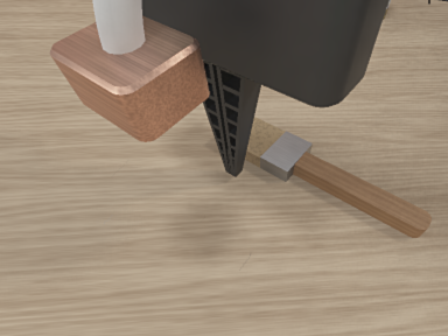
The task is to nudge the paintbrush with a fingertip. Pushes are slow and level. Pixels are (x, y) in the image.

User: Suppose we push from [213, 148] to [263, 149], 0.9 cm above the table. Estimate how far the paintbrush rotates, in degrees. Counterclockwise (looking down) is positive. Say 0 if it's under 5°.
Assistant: -9
